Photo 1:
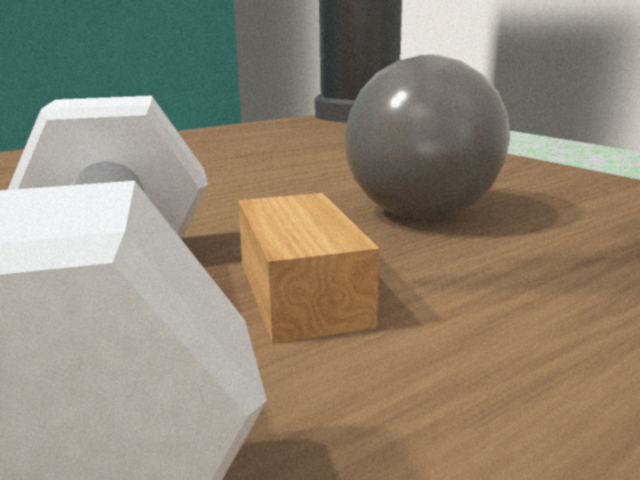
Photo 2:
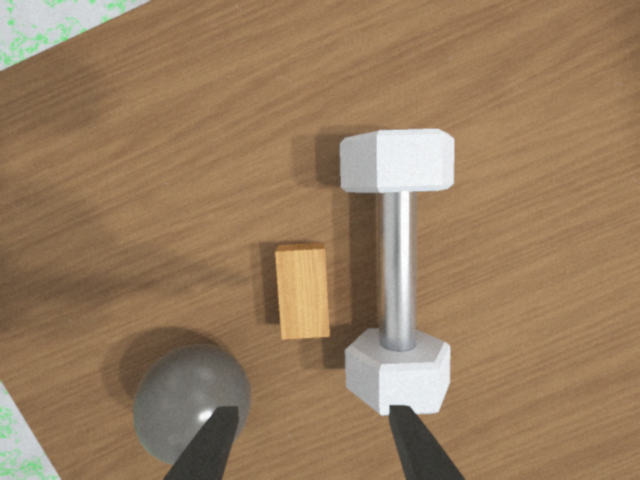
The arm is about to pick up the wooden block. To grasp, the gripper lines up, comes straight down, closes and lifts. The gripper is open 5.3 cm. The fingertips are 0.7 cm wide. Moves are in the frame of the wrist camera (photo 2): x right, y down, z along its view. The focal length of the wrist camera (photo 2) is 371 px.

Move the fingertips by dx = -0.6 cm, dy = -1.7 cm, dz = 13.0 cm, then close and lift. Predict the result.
It's held firmly, and lifts cleanly.
